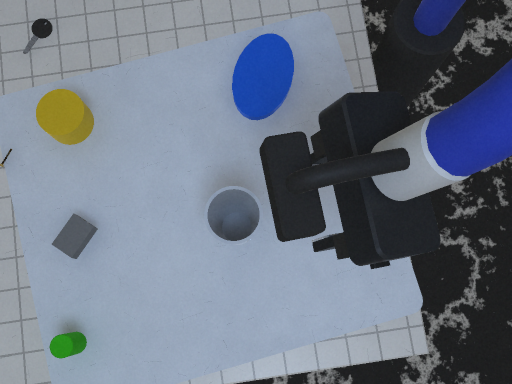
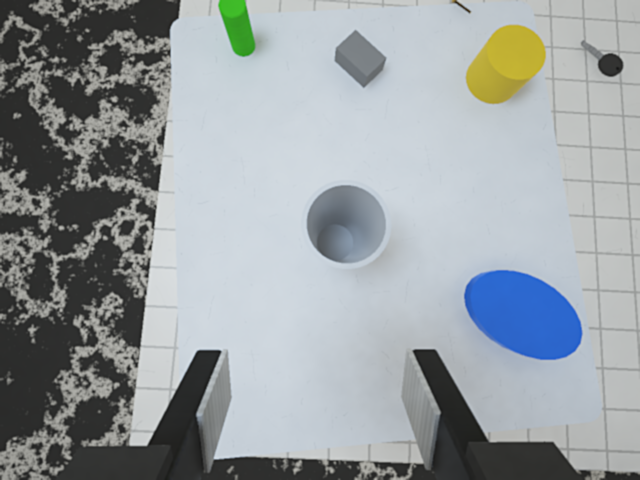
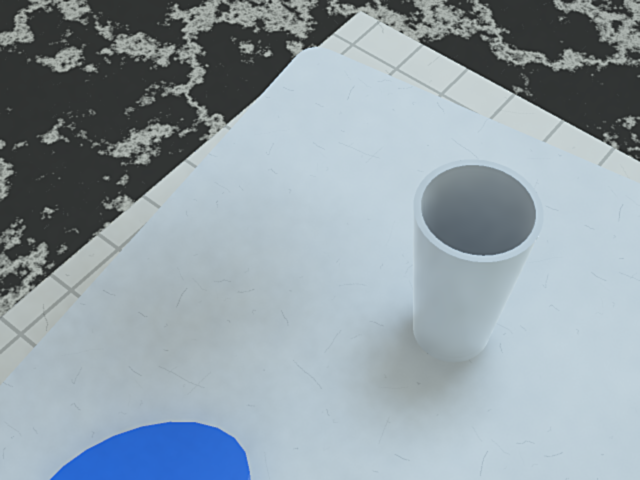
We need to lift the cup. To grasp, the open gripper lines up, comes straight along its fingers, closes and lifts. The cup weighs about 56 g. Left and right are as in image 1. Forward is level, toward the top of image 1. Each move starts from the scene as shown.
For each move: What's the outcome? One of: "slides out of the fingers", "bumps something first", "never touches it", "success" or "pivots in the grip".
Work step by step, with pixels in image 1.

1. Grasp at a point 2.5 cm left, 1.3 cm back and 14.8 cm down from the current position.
Open fingertips: (272, 213) and (283, 265)
Their height above the table: 6.7 cm
Way in: clear.
Between the pads: nothing. They close 0.7 cm to the side of it.
Answer: never touches it

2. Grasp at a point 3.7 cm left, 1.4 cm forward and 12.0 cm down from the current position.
Open fingertips: (261, 183) and (272, 236)
Their height above the table: 9.4 cm
Way in: clear.
The fingers overlap it by 0.8 cm from their tips.
They meet a corner or a slope.
That's too steep for friction to hold.
Answer: slides out of the fingers
